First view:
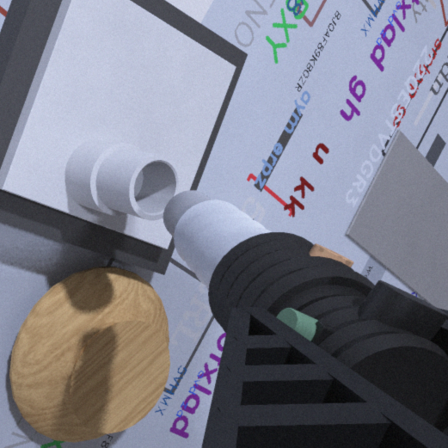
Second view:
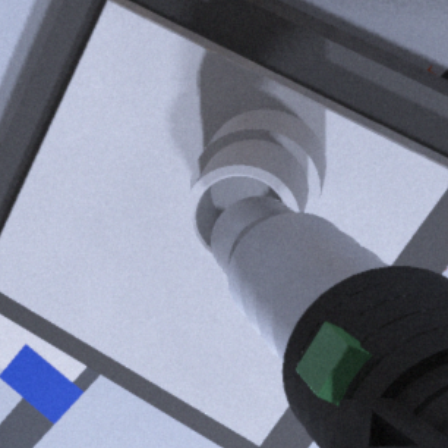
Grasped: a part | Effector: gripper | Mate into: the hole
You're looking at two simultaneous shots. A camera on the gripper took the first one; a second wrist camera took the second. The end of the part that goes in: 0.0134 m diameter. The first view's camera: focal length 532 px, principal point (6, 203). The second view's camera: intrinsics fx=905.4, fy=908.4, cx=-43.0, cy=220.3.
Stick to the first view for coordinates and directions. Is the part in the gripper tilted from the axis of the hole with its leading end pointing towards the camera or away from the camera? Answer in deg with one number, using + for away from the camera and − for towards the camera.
22
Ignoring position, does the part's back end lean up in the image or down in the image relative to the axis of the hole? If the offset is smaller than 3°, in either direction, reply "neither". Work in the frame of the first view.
down
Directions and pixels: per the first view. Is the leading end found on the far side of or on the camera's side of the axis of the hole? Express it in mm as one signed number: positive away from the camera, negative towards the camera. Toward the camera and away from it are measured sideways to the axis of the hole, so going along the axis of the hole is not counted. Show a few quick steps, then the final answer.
The first view: leading end at (188, 214), hole at (156, 187)
The second view: leading end at (253, 237), hole at (240, 219)
Let g be the gap along the axis, d the offset away from the first view's camera, and s the offset downward in the first view
s ≈ 5.0 mm
In the first view it looks 9.3 mm out along the axis: 0.65 g + 0.76 d - 0.02 s = 9.3
In the second view it looks 2.9 mm across the axis (right is positive): -1.0 d = 2.9
Solving: g = 17.9 mm, d = -2.9 mm
=> -2.9
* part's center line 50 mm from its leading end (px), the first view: (285, 303)
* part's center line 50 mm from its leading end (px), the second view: (412, 388)
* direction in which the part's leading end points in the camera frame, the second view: [0.00, -0.28, 0.96]
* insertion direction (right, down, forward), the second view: [0.41, -0.33, 0.85]
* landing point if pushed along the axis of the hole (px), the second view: (268, 201)
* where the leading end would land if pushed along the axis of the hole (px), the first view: (144, 202)
